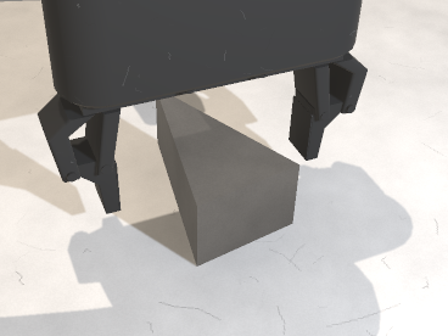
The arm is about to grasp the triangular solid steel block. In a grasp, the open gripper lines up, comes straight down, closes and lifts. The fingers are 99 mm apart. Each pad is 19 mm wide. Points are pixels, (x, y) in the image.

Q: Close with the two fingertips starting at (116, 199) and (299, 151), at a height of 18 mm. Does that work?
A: Yes
